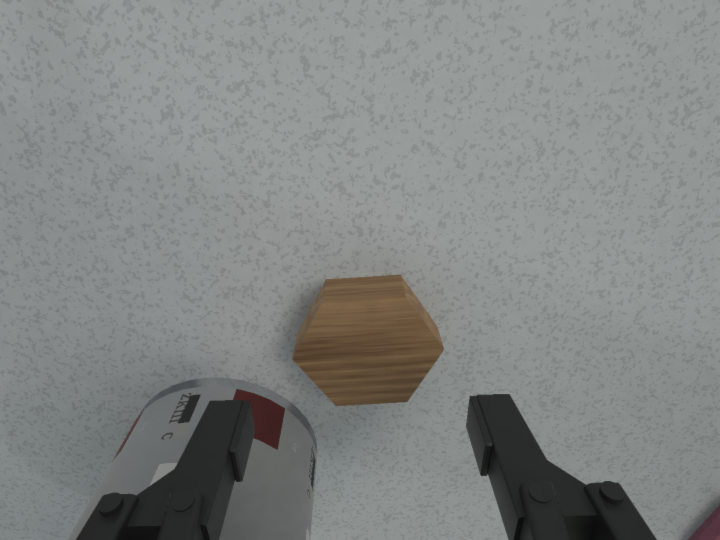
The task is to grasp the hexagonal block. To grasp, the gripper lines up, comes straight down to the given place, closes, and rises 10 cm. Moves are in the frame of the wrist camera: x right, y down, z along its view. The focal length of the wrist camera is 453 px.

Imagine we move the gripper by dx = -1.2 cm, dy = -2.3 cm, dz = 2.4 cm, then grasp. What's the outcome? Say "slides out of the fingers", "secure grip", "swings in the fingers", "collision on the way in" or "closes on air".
collision on the way in

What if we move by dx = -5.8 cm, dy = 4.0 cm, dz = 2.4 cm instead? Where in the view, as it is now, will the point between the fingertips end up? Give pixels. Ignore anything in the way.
(185, 510)

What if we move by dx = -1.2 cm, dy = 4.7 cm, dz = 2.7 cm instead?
(323, 527)

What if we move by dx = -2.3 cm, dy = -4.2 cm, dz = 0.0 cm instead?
(278, 262)

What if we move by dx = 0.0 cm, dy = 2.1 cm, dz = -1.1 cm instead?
(360, 507)

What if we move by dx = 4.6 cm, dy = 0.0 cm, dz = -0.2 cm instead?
(526, 415)
